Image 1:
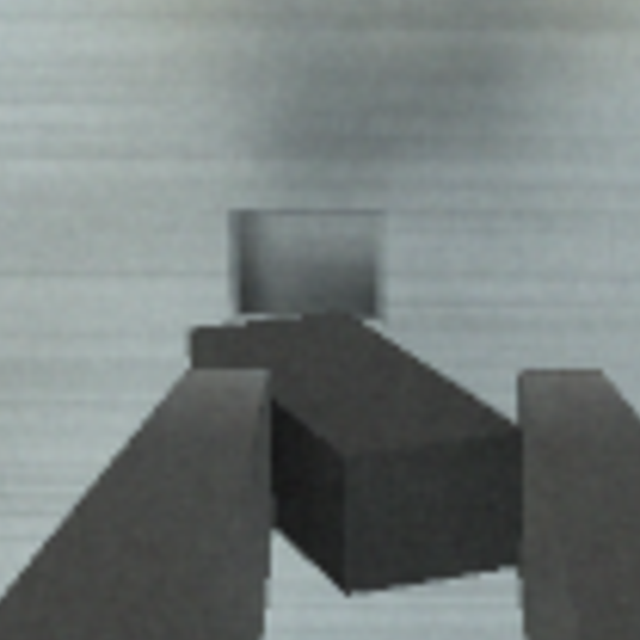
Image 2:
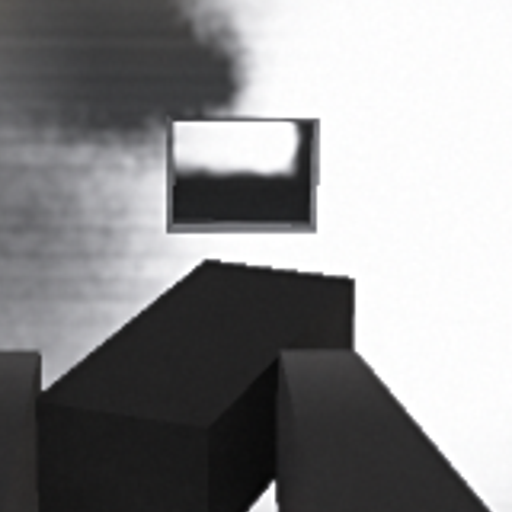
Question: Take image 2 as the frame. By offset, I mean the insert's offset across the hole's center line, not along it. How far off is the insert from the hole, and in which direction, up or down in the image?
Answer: 2.2 mm down
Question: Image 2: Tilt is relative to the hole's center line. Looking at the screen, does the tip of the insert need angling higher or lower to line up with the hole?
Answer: Lower
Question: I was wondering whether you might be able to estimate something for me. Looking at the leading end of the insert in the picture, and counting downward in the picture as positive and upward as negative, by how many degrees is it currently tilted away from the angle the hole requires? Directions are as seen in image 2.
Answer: -2°
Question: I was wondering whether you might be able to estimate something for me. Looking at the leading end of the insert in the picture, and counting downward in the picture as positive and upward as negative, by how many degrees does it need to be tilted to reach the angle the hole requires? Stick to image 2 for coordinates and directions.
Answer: +2°
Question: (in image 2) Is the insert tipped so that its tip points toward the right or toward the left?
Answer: Its tip points toward the right.
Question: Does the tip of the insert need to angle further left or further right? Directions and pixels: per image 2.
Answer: Further left
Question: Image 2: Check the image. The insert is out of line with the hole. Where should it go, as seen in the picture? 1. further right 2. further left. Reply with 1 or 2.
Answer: 2
